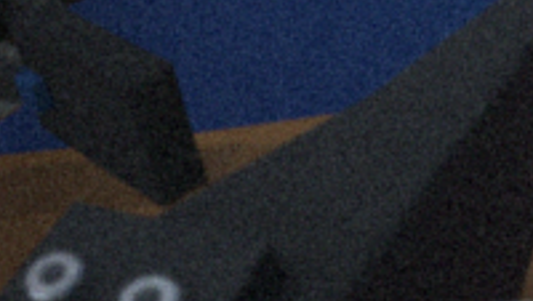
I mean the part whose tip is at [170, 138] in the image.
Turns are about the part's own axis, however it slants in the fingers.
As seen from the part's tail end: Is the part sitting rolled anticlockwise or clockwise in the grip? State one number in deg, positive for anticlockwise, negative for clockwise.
4.1
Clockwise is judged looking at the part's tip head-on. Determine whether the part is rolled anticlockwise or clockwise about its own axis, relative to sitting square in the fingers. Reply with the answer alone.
clockwise
